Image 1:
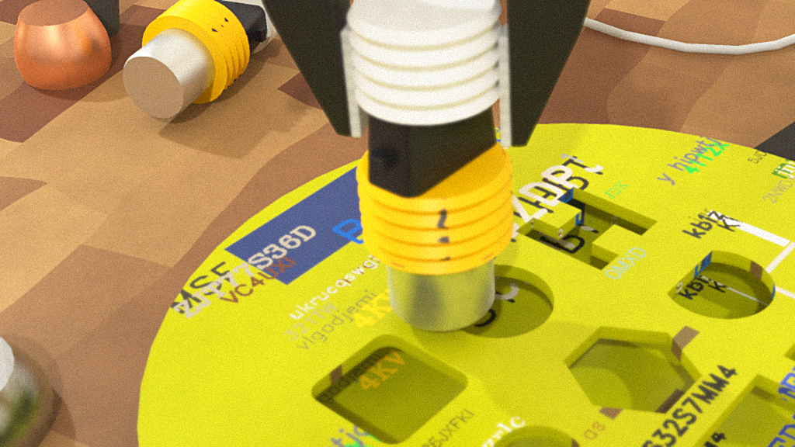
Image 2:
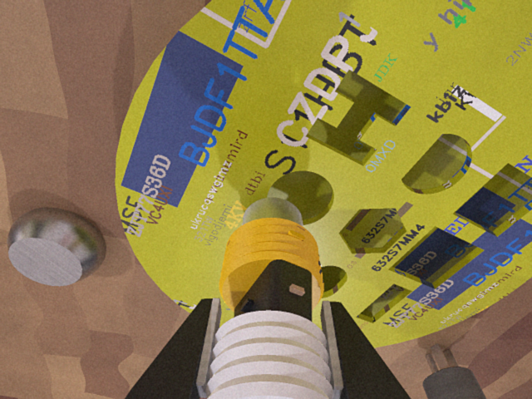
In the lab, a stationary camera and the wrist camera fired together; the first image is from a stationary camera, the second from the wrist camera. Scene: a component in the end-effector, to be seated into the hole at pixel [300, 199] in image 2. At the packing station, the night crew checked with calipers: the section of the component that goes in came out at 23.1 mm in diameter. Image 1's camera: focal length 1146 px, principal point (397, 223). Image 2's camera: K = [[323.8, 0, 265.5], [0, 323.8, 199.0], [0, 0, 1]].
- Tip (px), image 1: (442, 299)
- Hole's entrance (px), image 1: (496, 299)
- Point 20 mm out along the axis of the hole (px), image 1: (496, 227)
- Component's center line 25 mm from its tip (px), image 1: (436, 204)
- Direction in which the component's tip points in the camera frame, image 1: [0.07, 0.82, 0.56]
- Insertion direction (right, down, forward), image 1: [0.04, 0.81, 0.58]
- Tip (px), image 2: (272, 220)
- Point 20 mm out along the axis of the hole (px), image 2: (305, 234)
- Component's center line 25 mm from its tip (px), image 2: (271, 268)
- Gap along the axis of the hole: 4 mm
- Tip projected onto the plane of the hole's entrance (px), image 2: (272, 214)
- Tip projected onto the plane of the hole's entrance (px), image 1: (442, 313)
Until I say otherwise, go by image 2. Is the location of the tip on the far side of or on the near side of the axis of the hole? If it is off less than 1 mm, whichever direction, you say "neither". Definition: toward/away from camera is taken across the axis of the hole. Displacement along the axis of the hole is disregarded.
Far side
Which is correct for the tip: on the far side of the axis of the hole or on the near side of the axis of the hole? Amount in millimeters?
6 mm to the far side
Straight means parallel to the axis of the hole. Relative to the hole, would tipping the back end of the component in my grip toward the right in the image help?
Yes
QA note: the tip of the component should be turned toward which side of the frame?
Left
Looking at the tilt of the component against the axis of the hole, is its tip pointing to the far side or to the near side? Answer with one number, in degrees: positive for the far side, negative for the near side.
+1.2
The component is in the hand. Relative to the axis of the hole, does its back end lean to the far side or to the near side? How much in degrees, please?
1.2 degrees to the near side
